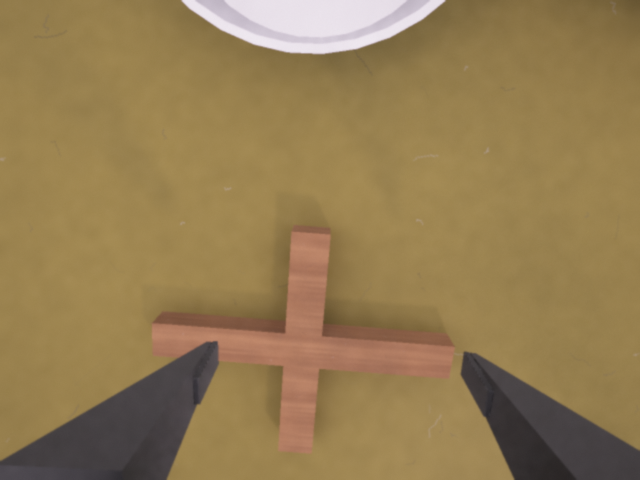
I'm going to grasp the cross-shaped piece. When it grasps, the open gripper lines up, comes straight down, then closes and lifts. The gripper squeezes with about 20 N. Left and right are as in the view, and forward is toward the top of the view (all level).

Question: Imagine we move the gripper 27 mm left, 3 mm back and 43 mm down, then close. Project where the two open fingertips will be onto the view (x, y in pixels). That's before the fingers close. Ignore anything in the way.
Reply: [190, 315] and [386, 323]

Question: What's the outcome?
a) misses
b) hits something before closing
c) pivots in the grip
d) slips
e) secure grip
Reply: b

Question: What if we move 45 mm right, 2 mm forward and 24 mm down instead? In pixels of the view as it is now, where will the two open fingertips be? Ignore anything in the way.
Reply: [319, 324] and [535, 333]

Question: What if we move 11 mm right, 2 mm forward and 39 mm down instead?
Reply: [258, 311] and [460, 319]
